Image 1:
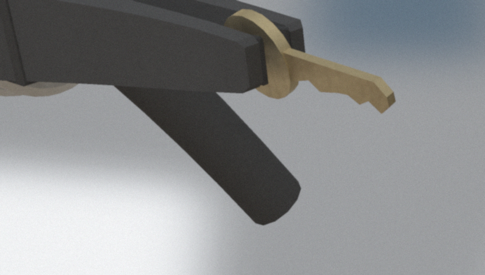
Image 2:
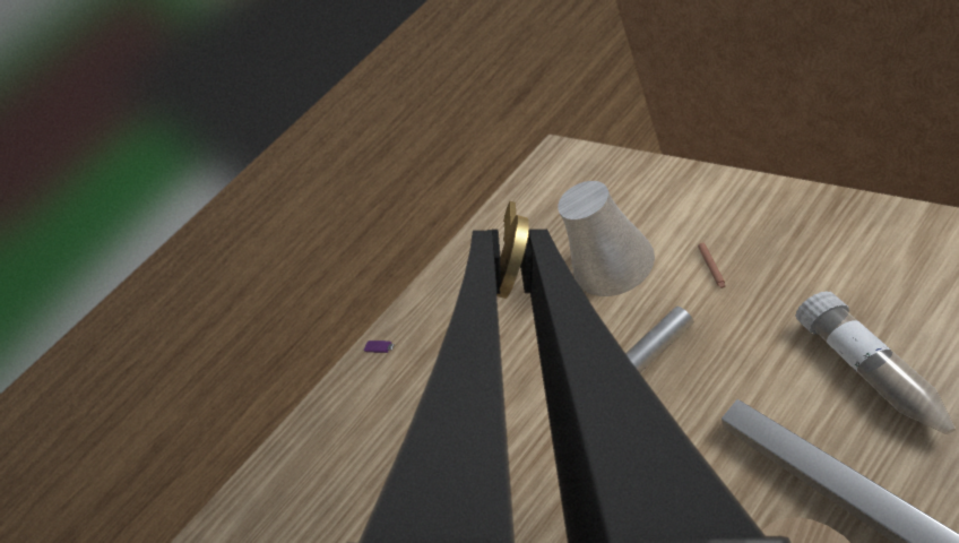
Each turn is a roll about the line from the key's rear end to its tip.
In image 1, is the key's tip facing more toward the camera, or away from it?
toward

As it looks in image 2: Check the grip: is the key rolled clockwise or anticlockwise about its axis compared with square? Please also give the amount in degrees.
16.5° clockwise
